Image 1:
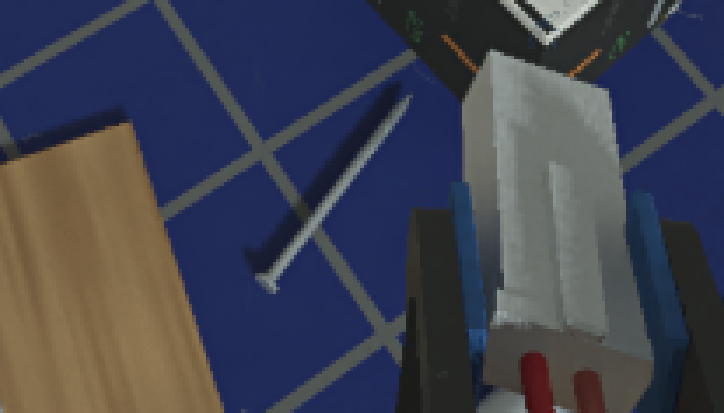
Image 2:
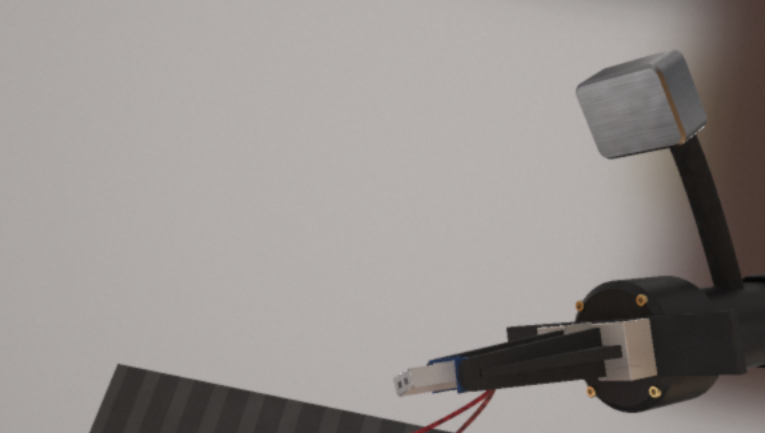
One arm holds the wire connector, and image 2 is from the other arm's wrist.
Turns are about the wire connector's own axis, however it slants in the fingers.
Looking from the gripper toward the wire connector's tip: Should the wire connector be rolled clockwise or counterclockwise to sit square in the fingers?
Counterclockwise
